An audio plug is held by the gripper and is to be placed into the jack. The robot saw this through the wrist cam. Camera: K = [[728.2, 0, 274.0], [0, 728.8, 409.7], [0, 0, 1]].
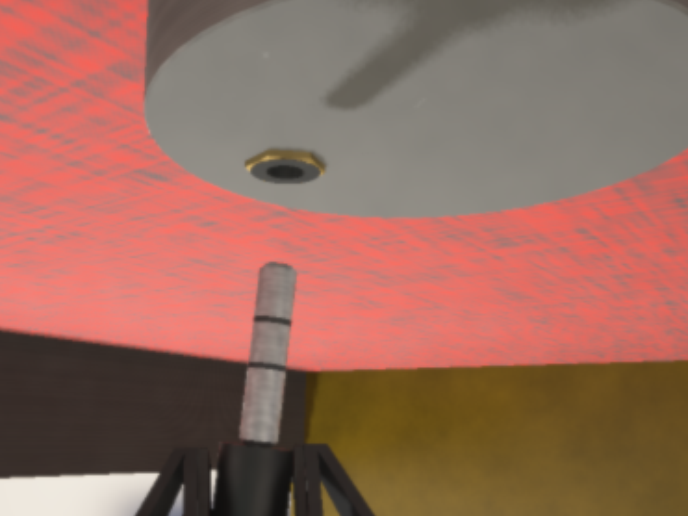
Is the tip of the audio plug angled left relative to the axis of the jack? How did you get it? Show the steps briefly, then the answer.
Tip at (279, 265)
30 mm back along its center line: (257, 446)
If it were straight, that would be at (273, 447)
The difference has a component of 15.3 px left
At about 6.1 px/mm, that's 15.3 / 6.1 = 2.5 mm
Its rear end leans asin(2.5 / 30) = 5° that way, so its tip points right
Final answer: no
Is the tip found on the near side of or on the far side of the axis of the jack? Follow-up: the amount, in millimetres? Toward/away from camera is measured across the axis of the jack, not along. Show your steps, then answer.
Tip at (279, 265), jack at (285, 172)
Gap along the axis ≈ 18.7 mm
Pushed straight in, it lands at (282, 152)
Its miss has a component of 19.2 px to the near side
Scale that way ≈ 2.11 px/mm
Offset = 19.2 / 2.11 = 9.1 mm
Final answer: near side, 9.1 mm
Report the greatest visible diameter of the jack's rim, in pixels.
39 px
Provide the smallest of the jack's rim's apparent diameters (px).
14 px
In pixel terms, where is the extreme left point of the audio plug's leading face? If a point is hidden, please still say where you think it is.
(265, 263)
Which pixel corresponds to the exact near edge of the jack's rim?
(285, 165)
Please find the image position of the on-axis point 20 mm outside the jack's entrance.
(281, 283)
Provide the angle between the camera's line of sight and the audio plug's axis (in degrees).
77 deg
